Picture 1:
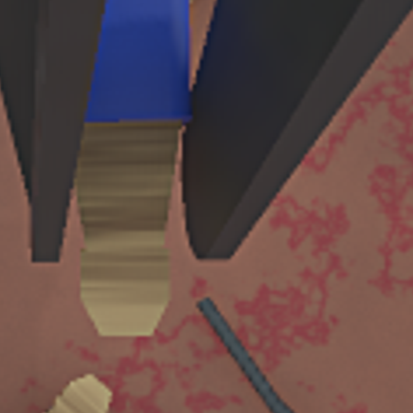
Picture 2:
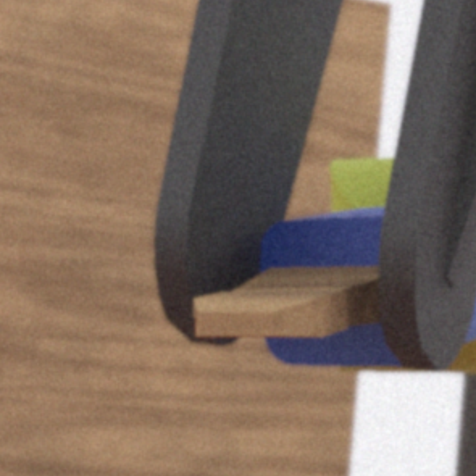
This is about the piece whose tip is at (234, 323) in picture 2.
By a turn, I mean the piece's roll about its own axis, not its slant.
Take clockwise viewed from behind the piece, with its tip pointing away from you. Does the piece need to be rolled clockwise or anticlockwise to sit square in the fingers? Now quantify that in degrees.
6 deg anticlockwise

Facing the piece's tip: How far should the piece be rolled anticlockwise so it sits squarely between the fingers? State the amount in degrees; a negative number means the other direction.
-6

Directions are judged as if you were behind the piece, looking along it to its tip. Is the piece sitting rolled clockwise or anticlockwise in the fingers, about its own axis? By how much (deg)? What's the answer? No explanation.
6 deg clockwise
